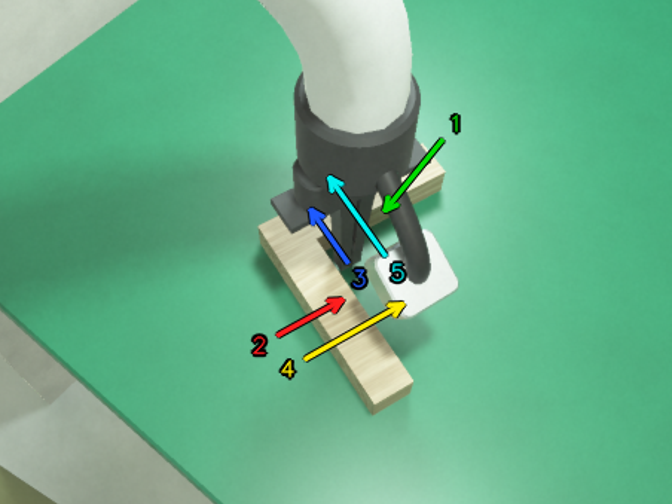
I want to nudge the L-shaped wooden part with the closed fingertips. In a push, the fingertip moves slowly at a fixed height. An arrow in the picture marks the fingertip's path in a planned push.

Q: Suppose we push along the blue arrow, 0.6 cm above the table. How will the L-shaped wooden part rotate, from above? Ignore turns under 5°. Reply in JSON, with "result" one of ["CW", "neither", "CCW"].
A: {"result": "neither"}
